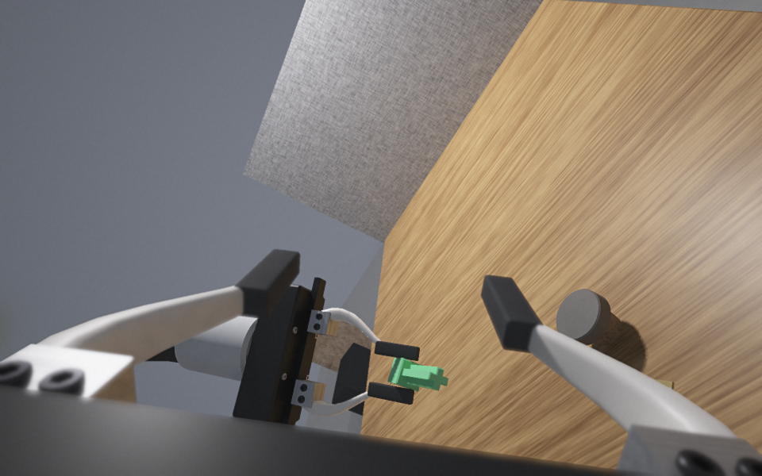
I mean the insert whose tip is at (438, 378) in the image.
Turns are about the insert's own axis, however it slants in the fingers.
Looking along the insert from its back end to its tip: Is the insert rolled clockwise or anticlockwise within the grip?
anticlockwise

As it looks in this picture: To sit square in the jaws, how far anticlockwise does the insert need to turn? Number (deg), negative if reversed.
+9.3
